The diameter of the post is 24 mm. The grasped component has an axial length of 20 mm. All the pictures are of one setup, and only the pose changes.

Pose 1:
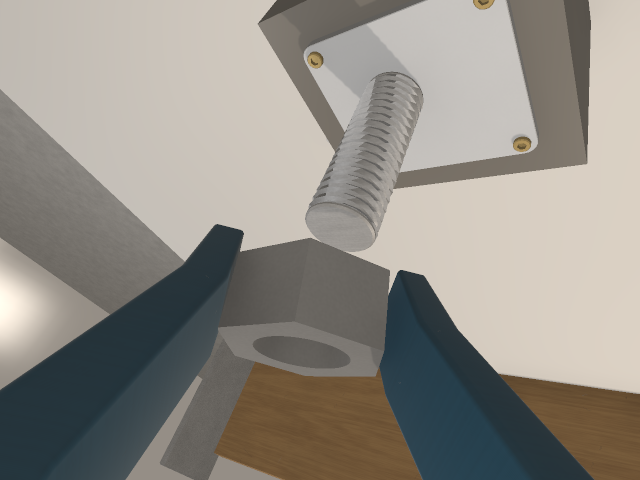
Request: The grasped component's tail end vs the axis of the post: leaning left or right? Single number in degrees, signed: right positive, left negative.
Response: +11.9

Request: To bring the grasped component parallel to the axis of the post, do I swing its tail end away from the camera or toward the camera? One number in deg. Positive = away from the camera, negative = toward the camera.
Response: -1.2
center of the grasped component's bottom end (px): (313, 279)
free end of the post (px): (338, 230)
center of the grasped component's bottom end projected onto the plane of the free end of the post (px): (340, 216)

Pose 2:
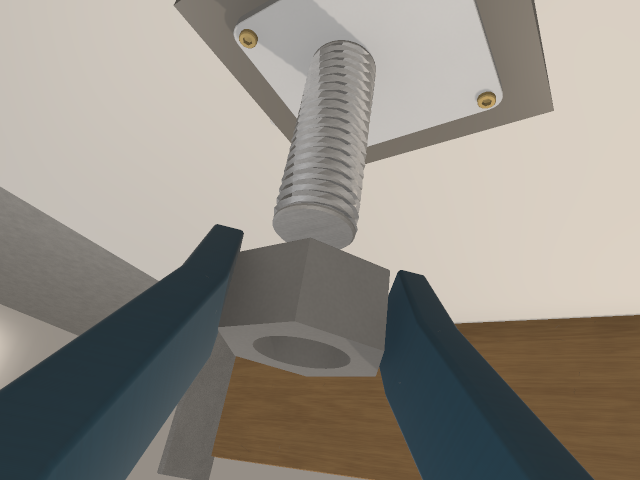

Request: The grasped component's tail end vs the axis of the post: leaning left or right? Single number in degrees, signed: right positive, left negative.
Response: 0.0

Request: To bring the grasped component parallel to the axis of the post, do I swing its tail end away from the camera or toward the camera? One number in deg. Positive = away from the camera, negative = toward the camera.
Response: +0.1
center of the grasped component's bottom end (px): (314, 279)
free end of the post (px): (313, 232)
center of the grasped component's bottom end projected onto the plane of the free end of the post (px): (320, 243)

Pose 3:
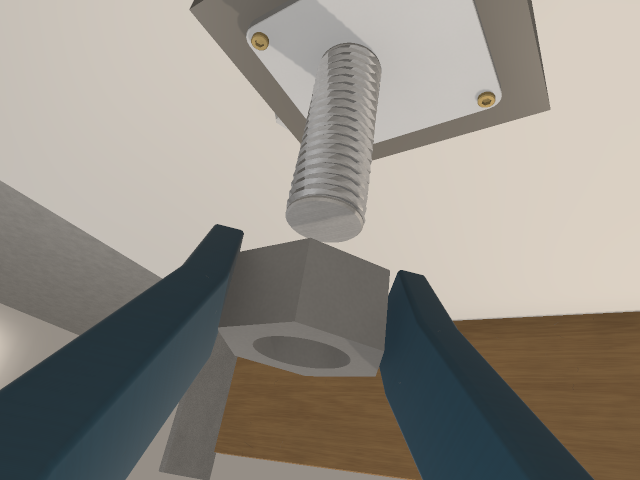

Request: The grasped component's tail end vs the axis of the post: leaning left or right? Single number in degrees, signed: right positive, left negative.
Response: 0.0

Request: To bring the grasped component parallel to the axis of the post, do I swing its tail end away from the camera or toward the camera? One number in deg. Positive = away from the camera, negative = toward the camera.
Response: 0.0
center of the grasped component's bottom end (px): (313, 279)
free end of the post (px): (323, 223)
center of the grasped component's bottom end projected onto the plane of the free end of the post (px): (323, 223)

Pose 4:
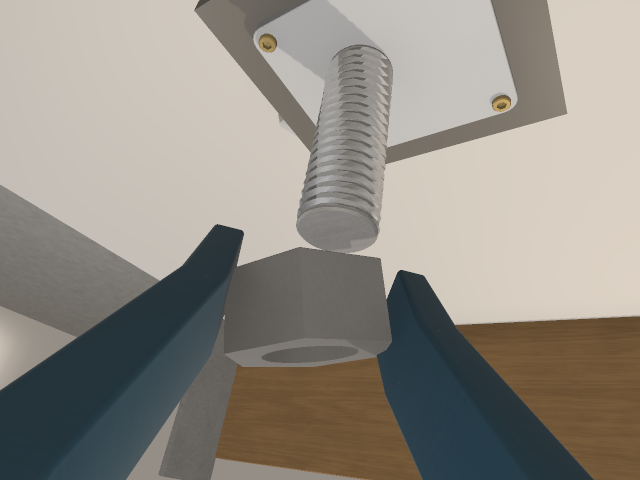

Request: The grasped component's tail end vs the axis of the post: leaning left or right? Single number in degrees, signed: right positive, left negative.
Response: +13.1

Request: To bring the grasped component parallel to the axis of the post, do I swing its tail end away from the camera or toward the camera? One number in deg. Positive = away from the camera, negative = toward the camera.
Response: -6.7
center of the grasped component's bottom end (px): (305, 278)
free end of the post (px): (336, 233)
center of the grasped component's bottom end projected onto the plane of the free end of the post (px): (313, 235)

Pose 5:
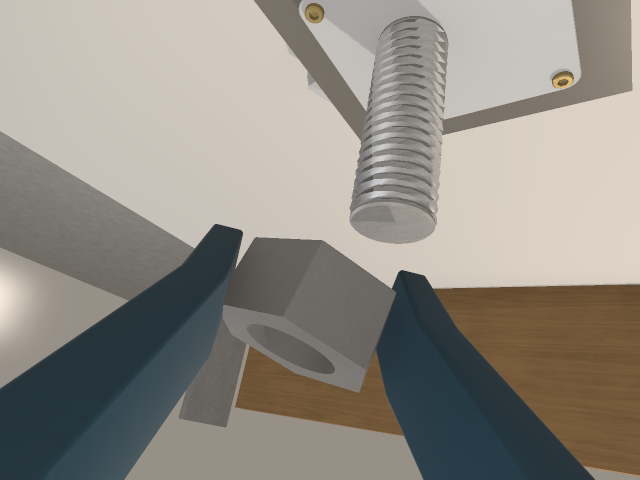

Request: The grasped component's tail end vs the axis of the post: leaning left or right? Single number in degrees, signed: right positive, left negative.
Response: -14.3

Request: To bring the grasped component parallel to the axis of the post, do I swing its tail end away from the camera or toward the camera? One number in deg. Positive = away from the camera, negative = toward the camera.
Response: +6.3
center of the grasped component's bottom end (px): (323, 282)
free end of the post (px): (391, 226)
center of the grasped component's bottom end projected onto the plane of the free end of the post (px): (333, 227)

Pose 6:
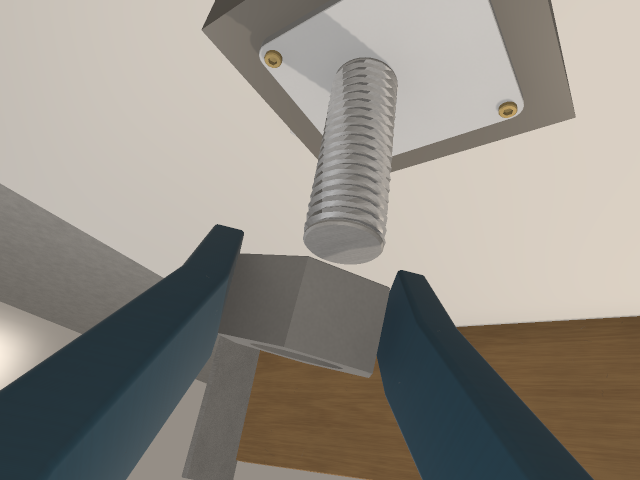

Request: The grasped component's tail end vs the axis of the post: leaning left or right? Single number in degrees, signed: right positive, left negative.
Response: -5.3

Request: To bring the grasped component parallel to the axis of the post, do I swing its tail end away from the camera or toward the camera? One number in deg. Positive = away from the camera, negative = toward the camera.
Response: -11.9
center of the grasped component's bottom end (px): (315, 280)
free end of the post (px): (342, 246)
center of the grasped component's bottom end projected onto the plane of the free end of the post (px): (322, 242)

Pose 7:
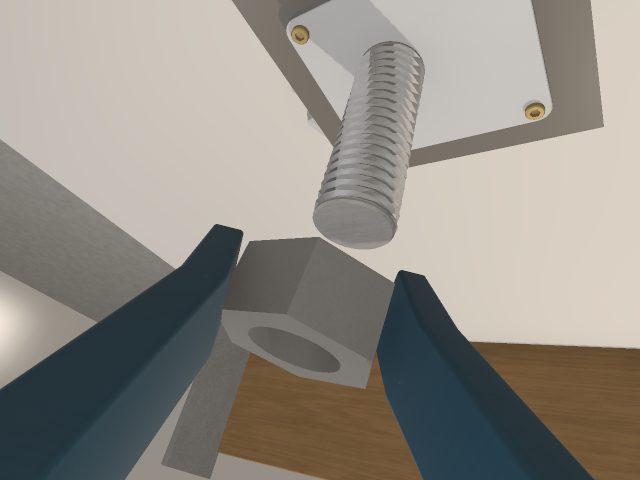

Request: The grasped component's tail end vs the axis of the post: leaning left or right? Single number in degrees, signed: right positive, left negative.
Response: -5.5

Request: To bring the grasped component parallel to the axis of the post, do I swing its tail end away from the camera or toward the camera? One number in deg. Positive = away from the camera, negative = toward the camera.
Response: +0.5
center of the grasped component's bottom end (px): (320, 281)
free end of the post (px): (352, 227)
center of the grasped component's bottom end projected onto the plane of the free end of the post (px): (332, 236)

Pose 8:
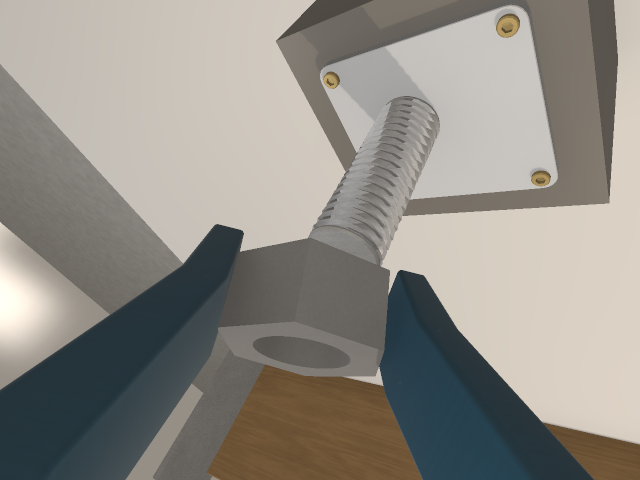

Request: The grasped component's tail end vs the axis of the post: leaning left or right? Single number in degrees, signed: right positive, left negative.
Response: +16.6

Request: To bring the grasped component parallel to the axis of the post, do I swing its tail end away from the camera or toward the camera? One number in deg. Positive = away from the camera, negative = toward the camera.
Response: -2.7
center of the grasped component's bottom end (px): (313, 279)
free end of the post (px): (341, 255)
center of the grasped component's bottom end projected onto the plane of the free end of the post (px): (334, 241)
